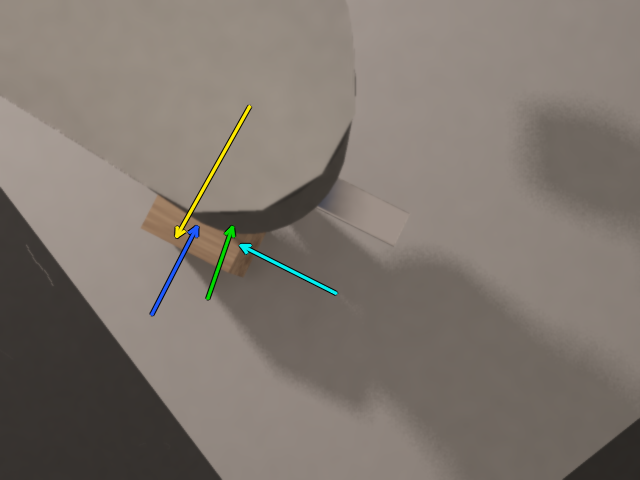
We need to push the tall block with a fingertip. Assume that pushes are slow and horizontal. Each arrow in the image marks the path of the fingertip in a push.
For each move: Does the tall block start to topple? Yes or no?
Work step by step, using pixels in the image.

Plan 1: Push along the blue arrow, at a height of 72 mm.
Center of mass: (210, 228)
Path: (151, 314) to (196, 227)
The push is 72 mm up, and the edge of the base is 14 mm past the center of mass.
Tipping takes table friction over about 0.2, and most tables have more.
Answer: Yes
